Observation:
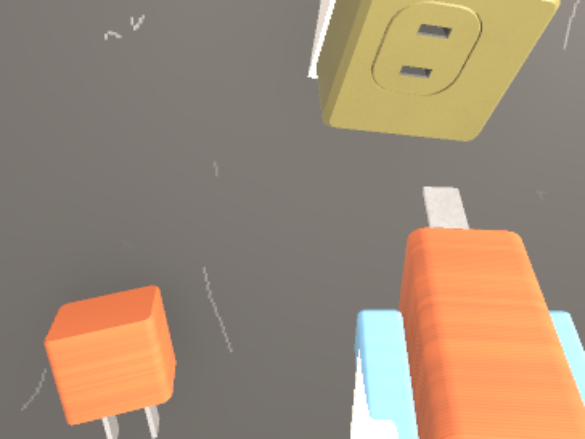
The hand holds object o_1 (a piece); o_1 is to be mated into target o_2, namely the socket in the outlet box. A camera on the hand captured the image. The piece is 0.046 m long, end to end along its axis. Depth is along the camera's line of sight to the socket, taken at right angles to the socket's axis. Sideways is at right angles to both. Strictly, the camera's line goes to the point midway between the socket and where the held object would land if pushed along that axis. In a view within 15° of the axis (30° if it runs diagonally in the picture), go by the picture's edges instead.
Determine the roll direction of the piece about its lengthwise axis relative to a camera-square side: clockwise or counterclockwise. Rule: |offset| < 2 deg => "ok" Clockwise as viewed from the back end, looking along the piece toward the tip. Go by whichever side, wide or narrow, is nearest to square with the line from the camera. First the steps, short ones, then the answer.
Across its tip, its midline runs from (419, 212) to (452, 213)
Square to the camera, that would run from (419, 215) to (452, 210)
So it's rolled about 15° clockwise
So: Clockwise
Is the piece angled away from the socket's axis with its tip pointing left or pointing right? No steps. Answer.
Right
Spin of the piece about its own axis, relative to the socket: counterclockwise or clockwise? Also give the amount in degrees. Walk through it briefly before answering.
Across its tip, its midline runs from (419, 212) to (452, 213)
Matched to the socket, that would run from (420, 209) to (451, 216)
So it's rolled about 13° counterclockwise
So: 13 deg counterclockwise
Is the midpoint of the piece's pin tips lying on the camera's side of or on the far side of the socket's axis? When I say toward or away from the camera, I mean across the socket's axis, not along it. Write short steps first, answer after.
Tip at (436, 213), socket at (424, 52)
Gap along the axis ≈ 37.2 mm
Pushed straight in, it lands at (397, 83)
Its miss has a component of 21.3 px away from the camera
Scale that way ≈ 2.98 px/mm
Offset = 21.3 / 2.98 = 7.1 mm
So: Far side
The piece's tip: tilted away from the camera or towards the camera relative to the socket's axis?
Away
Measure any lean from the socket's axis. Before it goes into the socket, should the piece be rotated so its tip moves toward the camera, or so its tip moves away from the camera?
It should be rotated so its tip moves toward the camera.
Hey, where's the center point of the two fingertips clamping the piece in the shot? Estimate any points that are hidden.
(456, 329)
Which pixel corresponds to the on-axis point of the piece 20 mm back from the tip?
(456, 308)
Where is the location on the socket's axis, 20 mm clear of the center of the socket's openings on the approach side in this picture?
(448, 112)
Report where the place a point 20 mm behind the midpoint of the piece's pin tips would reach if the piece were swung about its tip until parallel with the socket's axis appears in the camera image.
(467, 319)
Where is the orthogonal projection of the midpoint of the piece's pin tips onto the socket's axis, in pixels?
(474, 180)
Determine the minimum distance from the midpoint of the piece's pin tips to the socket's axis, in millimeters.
11.2
